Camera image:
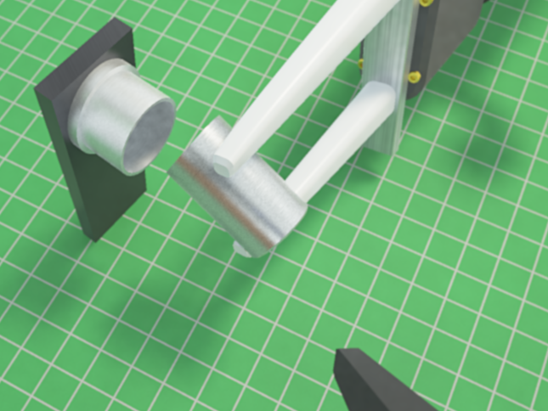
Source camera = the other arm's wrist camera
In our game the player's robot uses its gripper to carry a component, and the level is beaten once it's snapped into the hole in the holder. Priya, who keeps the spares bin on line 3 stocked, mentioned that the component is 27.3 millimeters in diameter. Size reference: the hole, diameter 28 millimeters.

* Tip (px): (192,144)
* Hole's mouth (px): (149,138)
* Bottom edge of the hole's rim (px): (128,172)
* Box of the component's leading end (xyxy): [166, 115, 219, 172]
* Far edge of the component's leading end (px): (194,143)
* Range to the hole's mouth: 19.5 cm
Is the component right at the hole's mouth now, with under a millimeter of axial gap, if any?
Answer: No
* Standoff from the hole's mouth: 12.6 mm
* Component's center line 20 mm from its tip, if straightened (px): (237,174)
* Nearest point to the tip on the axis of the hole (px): (176,157)
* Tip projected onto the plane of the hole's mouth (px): (165,126)
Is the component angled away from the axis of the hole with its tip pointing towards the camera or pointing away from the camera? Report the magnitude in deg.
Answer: 19° towards
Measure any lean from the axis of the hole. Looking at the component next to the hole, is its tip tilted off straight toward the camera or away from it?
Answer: Its tip is tilted off toward the camera.
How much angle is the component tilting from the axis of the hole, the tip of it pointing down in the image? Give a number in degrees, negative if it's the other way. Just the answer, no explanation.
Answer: -10
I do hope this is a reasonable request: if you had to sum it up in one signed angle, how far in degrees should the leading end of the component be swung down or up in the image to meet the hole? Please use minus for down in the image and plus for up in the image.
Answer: -10°
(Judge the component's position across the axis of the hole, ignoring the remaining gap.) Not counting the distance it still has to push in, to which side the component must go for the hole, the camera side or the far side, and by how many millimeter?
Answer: To the camera side, 6.3 mm.
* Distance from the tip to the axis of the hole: 9.1 mm
